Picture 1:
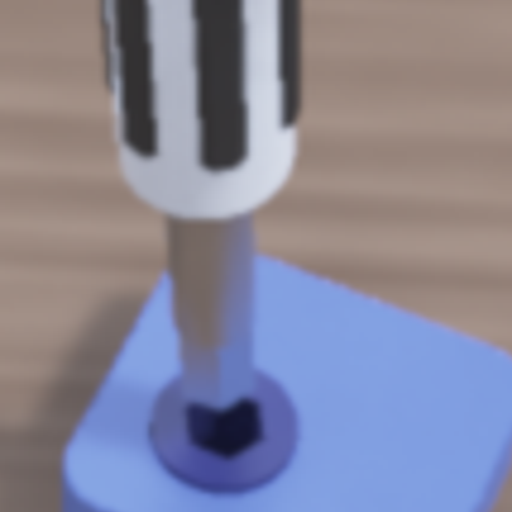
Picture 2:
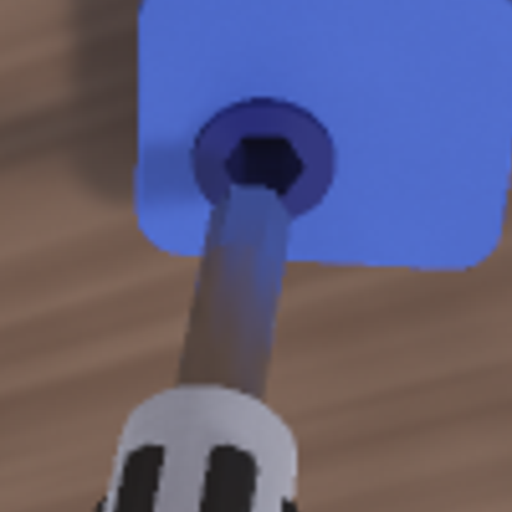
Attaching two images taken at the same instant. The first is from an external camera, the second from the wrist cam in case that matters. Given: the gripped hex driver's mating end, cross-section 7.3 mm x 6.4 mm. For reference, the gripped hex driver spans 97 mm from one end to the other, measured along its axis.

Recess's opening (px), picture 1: (224, 423)
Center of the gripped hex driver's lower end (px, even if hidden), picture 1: (216, 378)
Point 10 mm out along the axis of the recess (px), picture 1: (231, 364)
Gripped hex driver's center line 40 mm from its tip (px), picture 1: (204, 99)
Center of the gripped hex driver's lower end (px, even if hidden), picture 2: (251, 212)
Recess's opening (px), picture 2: (264, 166)
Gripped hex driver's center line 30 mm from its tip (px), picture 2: (213, 425)
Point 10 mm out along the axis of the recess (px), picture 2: (263, 226)
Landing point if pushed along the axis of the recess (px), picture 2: (252, 169)
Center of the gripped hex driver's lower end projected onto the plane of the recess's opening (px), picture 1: (212, 422)
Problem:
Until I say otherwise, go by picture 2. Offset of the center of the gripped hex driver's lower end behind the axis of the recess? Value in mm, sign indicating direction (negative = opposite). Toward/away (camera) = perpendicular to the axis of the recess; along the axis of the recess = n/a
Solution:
0.3
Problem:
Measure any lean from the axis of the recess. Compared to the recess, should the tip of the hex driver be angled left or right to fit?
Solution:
Left.
